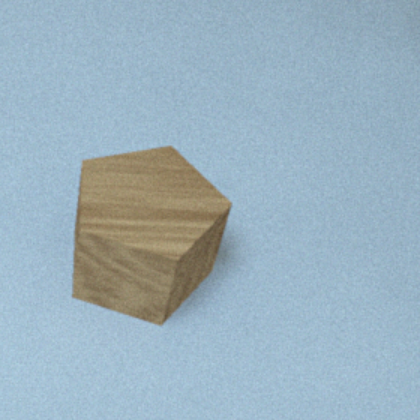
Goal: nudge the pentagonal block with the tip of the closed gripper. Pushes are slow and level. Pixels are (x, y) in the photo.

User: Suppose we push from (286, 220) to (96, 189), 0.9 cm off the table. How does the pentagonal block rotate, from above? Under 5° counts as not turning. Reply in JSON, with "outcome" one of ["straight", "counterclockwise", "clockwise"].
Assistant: {"outcome": "counterclockwise"}
